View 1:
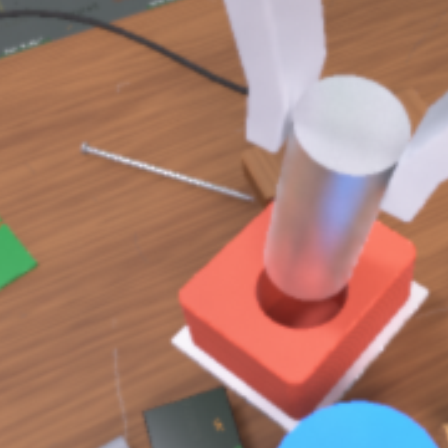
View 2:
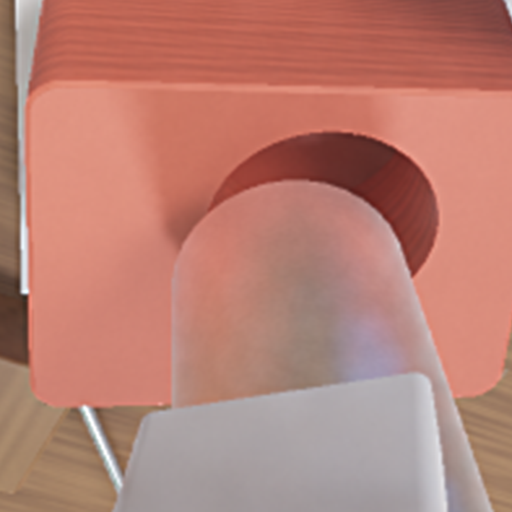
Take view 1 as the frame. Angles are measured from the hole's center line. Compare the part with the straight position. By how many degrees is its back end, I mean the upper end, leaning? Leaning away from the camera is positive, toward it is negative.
-8°
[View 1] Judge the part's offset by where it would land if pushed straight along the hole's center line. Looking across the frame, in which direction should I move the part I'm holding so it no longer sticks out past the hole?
To the left.
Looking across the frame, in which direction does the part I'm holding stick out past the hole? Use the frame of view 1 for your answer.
To the right.
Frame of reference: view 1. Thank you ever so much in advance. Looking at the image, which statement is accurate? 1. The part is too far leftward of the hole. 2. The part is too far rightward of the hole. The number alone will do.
2
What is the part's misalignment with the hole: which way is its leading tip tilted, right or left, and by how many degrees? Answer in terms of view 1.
Left, 9 degrees
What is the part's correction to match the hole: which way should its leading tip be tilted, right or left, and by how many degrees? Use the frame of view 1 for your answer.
Right, 9 degrees
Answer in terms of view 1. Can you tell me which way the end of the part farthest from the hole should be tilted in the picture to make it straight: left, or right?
Left
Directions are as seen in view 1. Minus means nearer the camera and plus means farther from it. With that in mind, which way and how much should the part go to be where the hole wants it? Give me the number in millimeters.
-4.5 mm
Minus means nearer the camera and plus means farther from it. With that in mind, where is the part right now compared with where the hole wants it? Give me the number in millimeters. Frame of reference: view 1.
+4.5 mm
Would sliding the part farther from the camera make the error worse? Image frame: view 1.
Yes
